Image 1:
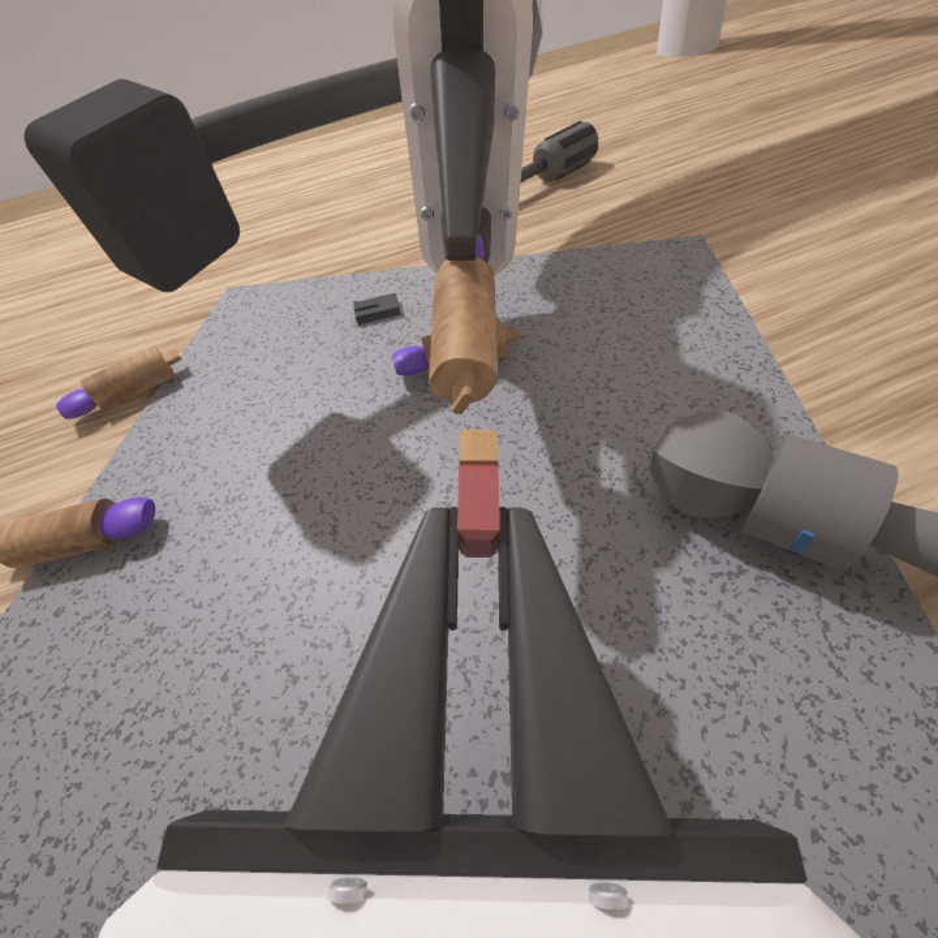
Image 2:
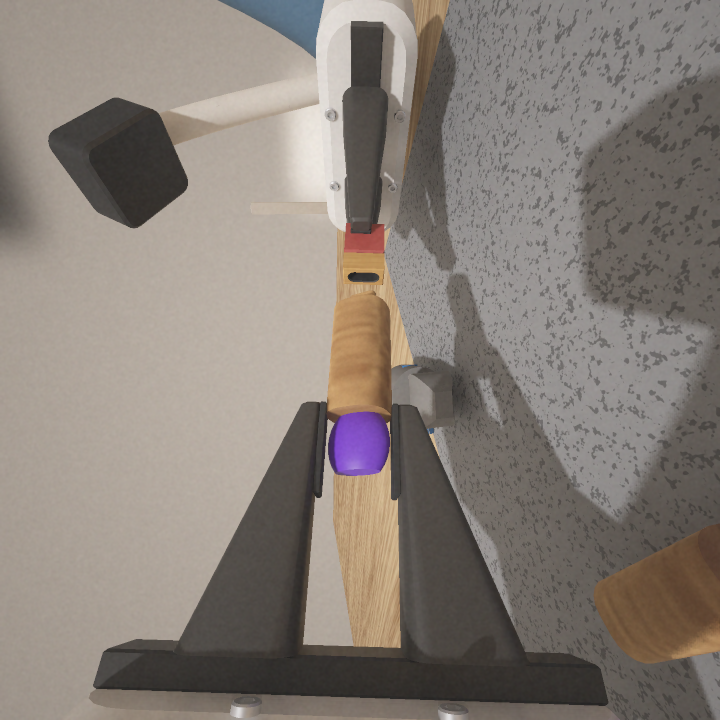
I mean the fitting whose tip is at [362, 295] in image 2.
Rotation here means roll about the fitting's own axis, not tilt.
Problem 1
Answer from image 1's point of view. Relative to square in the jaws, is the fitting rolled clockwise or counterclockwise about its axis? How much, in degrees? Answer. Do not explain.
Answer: 25 deg clockwise

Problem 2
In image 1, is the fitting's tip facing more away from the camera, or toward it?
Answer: toward

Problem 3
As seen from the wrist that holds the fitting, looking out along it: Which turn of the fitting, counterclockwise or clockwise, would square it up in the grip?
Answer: clockwise

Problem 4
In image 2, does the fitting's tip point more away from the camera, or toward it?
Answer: away

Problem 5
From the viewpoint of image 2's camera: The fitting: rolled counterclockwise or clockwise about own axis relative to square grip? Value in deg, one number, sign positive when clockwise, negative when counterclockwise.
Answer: -25
